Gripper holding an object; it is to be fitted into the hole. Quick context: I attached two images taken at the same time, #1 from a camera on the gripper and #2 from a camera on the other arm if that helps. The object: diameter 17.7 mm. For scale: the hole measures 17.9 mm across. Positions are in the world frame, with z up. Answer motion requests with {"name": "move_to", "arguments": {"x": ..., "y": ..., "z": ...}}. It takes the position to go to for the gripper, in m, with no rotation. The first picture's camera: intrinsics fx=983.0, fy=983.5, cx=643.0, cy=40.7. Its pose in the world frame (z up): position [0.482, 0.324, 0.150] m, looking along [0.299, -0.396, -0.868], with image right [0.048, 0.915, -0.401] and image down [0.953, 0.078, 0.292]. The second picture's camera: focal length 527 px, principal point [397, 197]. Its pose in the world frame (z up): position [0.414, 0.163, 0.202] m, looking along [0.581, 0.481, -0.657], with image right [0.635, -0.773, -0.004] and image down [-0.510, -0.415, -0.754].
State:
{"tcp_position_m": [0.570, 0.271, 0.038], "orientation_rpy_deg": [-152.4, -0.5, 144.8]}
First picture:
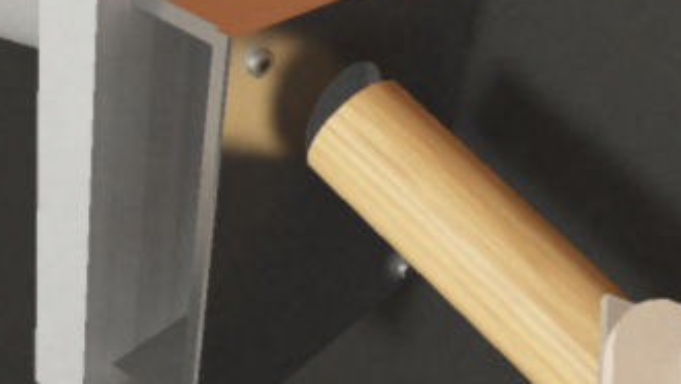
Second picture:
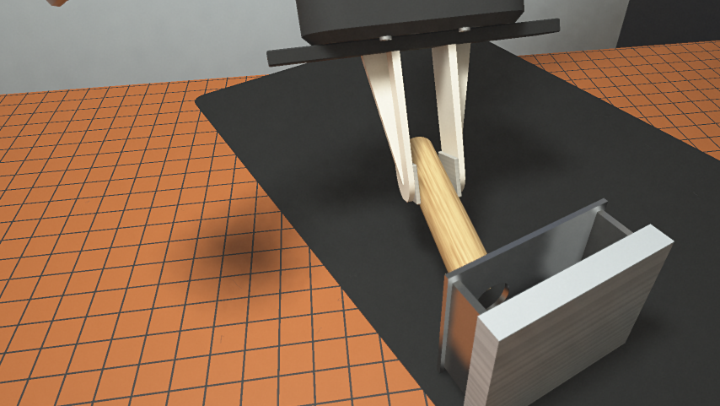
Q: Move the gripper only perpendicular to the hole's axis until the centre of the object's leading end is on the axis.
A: {"name": "move_to", "arguments": {"x": 0.572, "y": 0.270, "z": 0.034}}

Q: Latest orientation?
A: [-152.4, -0.5, 144.8]
